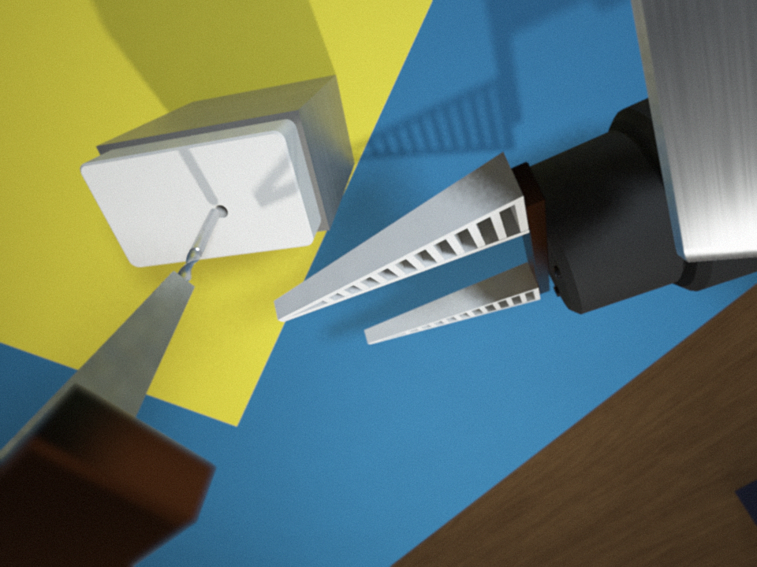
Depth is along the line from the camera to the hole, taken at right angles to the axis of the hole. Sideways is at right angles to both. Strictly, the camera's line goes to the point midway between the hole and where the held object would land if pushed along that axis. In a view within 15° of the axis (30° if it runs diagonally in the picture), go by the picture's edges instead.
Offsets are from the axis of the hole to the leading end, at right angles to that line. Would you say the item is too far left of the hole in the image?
Yes

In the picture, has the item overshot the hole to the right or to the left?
It has overshot to the left.

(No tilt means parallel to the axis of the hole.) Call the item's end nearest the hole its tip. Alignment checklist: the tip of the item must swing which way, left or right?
right

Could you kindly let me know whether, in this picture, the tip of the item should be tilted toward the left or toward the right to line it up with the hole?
The tip should be tilted toward the right.
